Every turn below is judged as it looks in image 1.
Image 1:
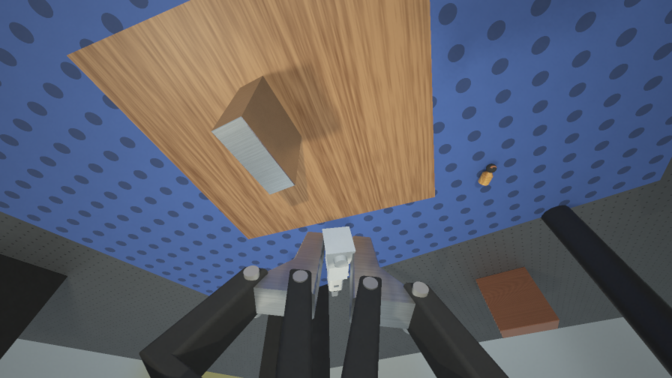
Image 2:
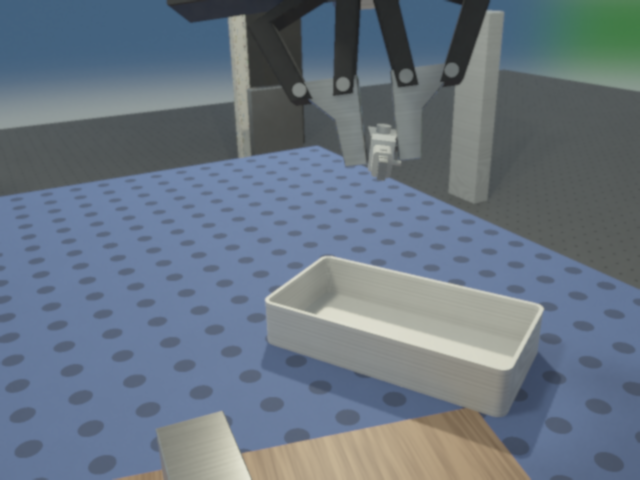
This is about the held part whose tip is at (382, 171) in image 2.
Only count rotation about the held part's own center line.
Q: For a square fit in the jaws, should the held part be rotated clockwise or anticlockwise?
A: clockwise

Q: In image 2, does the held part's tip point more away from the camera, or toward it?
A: toward

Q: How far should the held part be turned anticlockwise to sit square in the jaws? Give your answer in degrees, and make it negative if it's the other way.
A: -14
